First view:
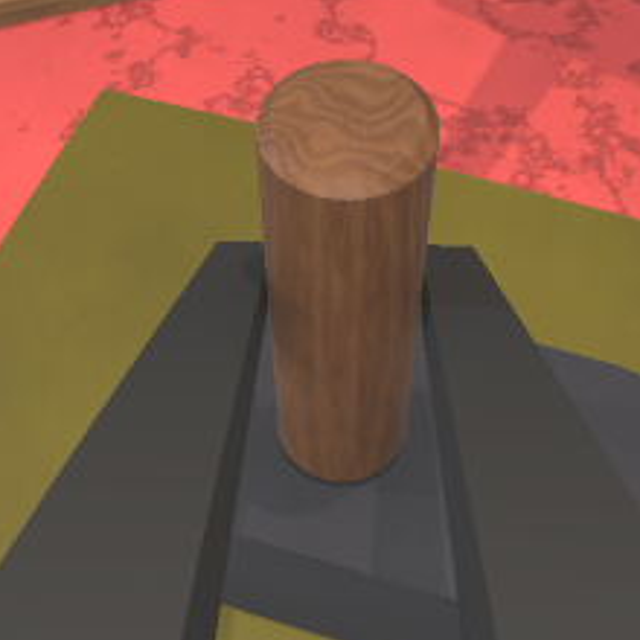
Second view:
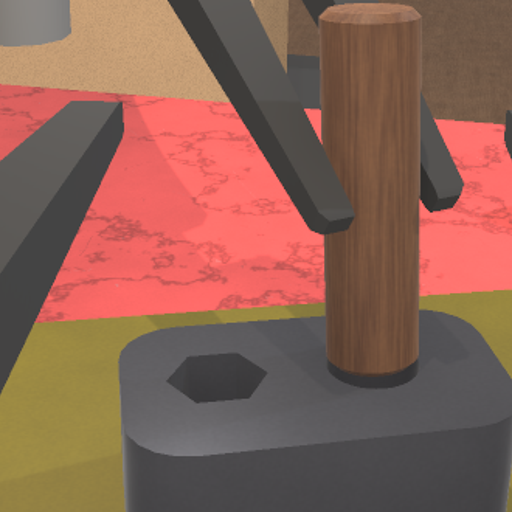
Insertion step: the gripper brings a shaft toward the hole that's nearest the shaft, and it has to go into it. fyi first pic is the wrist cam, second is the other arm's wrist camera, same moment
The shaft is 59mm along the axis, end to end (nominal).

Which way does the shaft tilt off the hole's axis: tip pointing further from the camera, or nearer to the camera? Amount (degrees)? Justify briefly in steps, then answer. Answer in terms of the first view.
Tip at [341, 428]
50 mm back along its center line: [346, 183]
If it were straight, that would be at [343, 142]
The difference has a component of 39.4 px nearer to the camera
At about 7.79 px/mm, that's 39.4 / 7.79 = 5.1 mm
Its top leans asin(5.1 / 50) = 6° that way, so its tip points further from the camera
So: Further, 6°
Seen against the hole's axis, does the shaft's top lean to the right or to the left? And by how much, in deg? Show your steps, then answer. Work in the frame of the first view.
Tip at [341, 428]
50 mm back along its center line: [346, 183]
If it were straight, that would be at [343, 142]
The difference has a component of 3.5 px to the right
At about 10.9 px/mm, that's 3.5 / 10.9 = 0.3 mm
Its top leans asin(0.3 / 50) = 0° that way
So: 0°
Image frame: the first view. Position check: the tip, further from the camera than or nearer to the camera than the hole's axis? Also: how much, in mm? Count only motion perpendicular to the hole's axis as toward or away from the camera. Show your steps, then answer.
The first view: tip at [341, 428], hole at [342, 430]
The second view: tip at [372, 359], hole at [372, 363]
Let g be the gap along the axis, d the offset away from the first view's camera, and s the offset to the right in the first view
s ≈ 0.0 mm
In the first view it looks 0.3 mm out along the axis: 0.53 g + 0.85 d = 0.3
In the second view it looks 0.8 mm out along the axis: 0.86 g - 0.42 d - 0.29 s = 0.8
Solving: g = 0.8 mm, d = -0.2 mm
So: Nearer, 0.2 mm
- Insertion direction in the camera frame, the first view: [-0.05, 0.57, 0.82]
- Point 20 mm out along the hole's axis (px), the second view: [379, 257]
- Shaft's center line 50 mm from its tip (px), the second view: [370, 68]
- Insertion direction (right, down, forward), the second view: [-0.05, 0.92, 0.38]
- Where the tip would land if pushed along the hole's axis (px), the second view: [372, 363]
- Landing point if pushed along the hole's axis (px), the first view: [342, 431]
